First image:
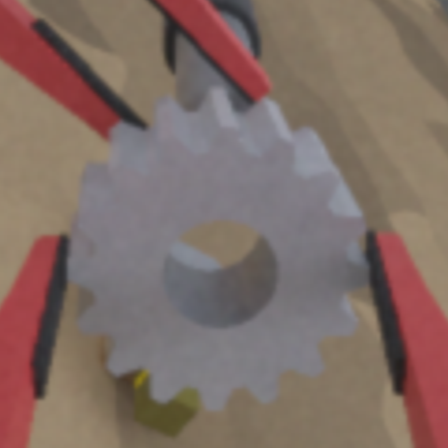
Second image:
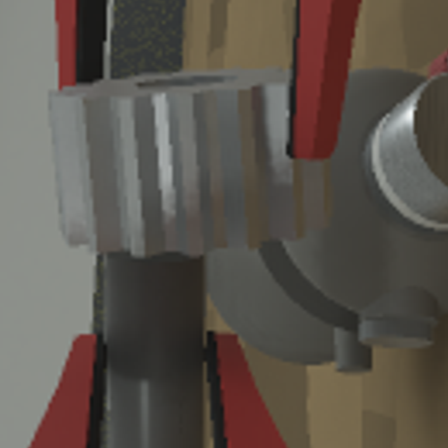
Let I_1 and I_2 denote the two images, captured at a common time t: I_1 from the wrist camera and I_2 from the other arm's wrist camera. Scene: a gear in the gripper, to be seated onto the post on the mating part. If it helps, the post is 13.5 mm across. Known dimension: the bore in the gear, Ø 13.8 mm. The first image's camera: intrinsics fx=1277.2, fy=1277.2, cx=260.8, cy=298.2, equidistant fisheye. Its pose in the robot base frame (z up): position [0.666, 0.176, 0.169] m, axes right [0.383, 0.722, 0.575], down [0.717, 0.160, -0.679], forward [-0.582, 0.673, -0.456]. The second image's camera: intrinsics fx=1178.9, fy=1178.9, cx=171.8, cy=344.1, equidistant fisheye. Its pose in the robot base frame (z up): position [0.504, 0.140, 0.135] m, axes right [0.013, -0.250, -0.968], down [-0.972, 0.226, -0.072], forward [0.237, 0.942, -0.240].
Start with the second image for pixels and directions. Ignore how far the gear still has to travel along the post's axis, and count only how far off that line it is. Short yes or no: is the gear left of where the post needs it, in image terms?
No

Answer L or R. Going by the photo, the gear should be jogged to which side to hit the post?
L

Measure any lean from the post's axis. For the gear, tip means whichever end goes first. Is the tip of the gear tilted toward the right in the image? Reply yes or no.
yes

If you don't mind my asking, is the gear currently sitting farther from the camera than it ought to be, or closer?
farther

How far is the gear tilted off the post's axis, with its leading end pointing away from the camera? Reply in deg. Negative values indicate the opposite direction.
1
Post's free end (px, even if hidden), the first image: (226, 172)
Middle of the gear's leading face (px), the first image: (210, 221)
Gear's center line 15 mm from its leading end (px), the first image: (218, 262)
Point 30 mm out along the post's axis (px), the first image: (237, 267)
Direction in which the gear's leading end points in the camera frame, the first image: [-0.10, -0.39, 0.92]
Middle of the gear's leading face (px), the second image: (197, 224)
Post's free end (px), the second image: (154, 251)
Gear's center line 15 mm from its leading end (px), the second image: (188, 113)
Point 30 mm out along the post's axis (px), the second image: (152, 24)
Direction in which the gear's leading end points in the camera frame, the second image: [0.08, 0.95, 0.30]
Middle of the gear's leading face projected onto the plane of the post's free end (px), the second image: (197, 247)
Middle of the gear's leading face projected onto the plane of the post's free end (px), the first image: (209, 212)
